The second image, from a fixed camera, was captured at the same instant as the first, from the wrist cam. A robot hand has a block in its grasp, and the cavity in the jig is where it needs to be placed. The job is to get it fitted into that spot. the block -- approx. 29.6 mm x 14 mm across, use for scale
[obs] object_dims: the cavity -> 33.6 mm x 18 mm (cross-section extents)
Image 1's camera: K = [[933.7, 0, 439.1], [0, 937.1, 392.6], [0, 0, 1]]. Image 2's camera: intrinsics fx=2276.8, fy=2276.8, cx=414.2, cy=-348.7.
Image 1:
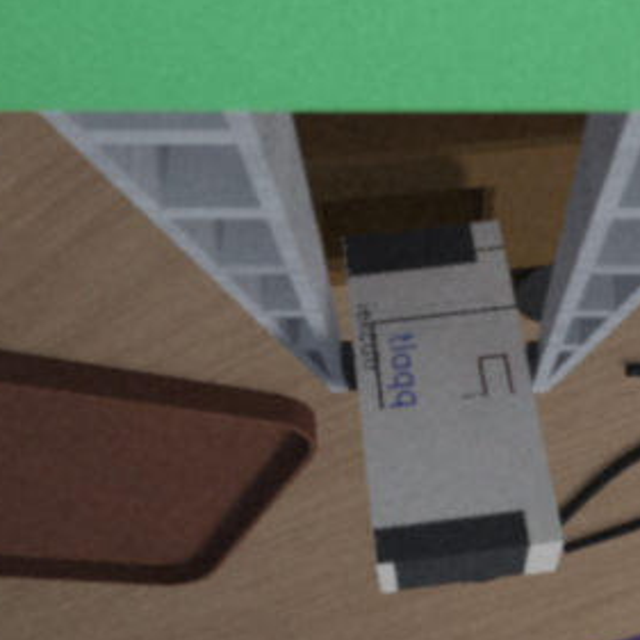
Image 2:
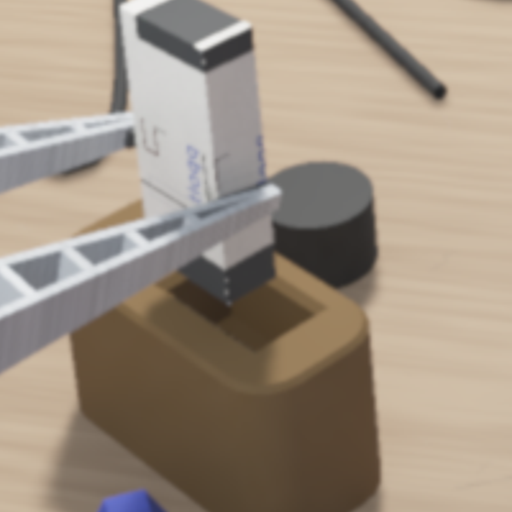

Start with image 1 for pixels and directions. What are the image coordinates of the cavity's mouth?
(402, 231)

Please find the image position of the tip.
(421, 251)

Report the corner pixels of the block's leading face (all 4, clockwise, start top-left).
(342, 237), (497, 220), (494, 265), (349, 281)

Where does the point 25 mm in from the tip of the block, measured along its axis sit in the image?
(438, 360)

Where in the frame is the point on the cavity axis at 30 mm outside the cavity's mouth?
(417, 354)

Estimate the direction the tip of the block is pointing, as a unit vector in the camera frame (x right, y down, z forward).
[-0.13, -0.86, 0.49]

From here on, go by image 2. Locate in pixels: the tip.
(212, 265)

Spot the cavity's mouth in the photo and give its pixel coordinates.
(239, 295)

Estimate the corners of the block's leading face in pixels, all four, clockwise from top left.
(149, 253), (196, 227), (276, 277), (228, 305)

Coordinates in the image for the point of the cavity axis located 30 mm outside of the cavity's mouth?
(228, 185)

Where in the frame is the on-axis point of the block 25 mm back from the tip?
(202, 171)

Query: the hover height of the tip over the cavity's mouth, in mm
9

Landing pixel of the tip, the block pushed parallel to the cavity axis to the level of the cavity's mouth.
(216, 299)

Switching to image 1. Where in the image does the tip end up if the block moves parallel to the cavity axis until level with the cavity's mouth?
(416, 215)

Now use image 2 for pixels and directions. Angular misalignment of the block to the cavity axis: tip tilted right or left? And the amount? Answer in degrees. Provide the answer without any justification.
0°

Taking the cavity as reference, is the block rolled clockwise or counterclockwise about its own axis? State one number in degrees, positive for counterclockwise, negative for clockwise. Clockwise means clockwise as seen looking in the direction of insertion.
0
